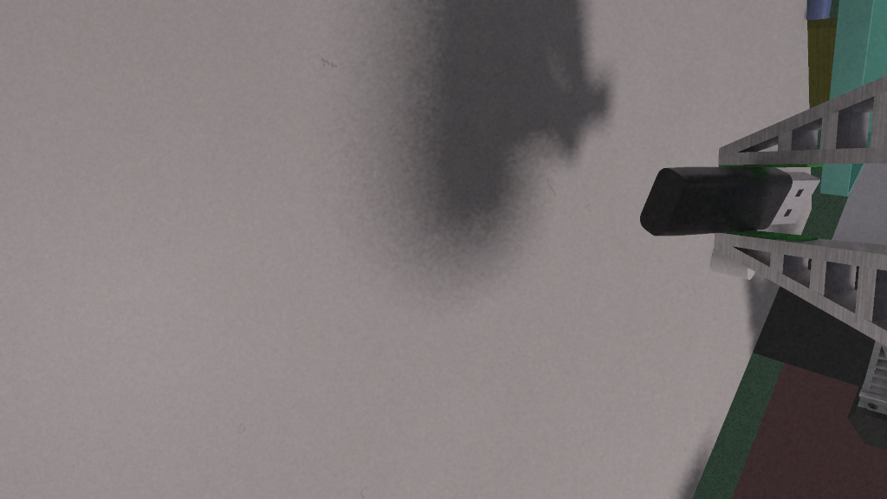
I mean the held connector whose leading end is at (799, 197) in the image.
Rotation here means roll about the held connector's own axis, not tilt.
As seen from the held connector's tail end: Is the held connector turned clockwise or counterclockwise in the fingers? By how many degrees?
Clockwise, 25°
